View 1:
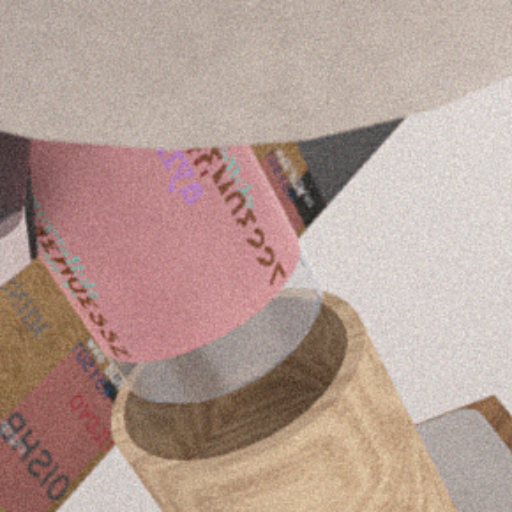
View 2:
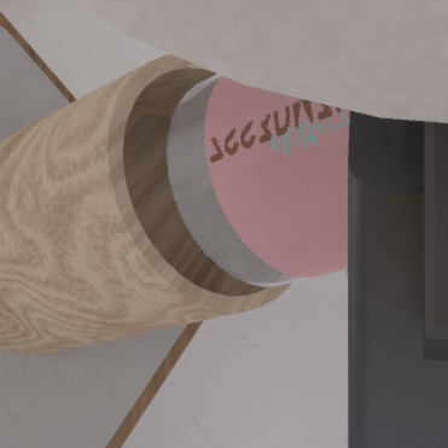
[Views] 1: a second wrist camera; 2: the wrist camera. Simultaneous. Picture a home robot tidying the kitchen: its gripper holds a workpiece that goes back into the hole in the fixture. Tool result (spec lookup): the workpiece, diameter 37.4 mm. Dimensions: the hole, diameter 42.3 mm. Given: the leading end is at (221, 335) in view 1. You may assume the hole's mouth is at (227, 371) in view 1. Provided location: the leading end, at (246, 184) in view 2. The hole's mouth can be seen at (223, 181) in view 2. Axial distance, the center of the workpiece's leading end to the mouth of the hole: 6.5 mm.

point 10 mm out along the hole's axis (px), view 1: (201, 328)
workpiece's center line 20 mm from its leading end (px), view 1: (167, 244)
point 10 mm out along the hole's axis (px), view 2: (262, 167)
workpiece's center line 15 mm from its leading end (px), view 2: (310, 161)
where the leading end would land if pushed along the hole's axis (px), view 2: (221, 192)
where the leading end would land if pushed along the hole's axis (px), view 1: (237, 363)
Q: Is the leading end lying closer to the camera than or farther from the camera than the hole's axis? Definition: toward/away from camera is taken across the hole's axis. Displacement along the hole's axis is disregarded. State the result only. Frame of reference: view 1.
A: farther
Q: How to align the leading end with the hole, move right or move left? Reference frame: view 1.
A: left
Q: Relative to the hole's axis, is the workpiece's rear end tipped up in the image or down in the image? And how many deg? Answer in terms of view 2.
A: 0 deg
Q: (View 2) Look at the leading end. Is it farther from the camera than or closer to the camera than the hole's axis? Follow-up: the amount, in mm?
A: 2 mm closer
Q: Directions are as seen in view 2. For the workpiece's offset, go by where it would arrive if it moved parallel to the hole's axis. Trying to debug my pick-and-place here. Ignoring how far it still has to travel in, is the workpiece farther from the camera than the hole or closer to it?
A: Closer
